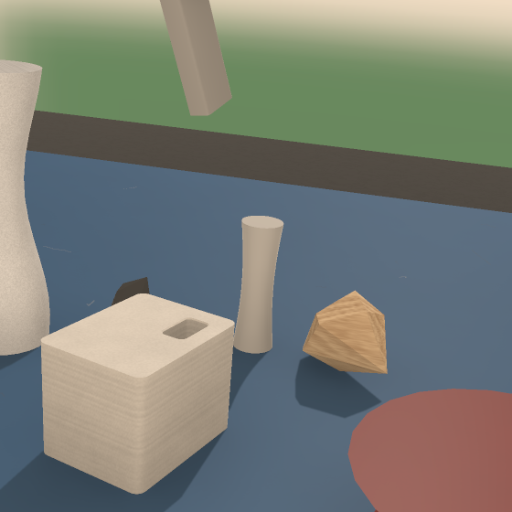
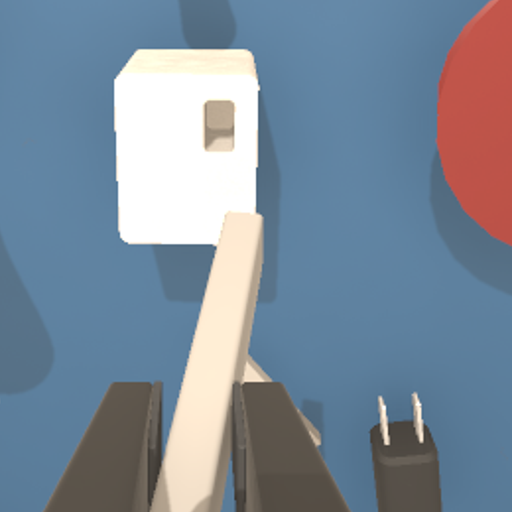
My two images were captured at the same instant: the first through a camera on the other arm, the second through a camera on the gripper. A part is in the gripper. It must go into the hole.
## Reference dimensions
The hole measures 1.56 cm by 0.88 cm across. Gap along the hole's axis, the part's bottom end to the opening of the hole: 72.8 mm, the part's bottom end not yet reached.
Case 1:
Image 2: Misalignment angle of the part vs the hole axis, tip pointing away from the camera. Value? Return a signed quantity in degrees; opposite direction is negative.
-17
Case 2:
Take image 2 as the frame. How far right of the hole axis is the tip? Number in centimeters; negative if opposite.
+0.6
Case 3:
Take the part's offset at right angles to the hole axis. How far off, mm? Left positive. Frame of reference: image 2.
-6 mm
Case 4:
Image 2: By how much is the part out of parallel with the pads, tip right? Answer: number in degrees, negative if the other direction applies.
+11
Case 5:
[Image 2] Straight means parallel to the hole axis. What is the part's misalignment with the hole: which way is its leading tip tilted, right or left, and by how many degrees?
Right, 9 degrees
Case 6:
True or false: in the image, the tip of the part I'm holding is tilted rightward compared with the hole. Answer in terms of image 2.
True
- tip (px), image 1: [211, 106]
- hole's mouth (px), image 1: [185, 328]
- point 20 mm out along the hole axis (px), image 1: [187, 271]
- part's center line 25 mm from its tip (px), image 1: [189, 20]
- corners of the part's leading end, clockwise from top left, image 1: [189, 115], [214, 97], [233, 97], [208, 115]
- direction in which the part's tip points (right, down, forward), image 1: [0.20, 0.82, 0.53]
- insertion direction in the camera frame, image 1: [-0.08, 0.92, 0.38]
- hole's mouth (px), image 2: [219, 127]
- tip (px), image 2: [244, 241]
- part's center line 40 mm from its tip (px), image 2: [202, 440]
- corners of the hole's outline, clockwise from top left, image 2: [203, 100], [235, 101], [234, 153], [203, 153]
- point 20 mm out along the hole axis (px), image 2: [217, 149]
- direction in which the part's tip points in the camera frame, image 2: [0.20, -0.56, 0.81]
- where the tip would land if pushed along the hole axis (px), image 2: [239, 128]
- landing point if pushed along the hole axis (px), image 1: [199, 333]
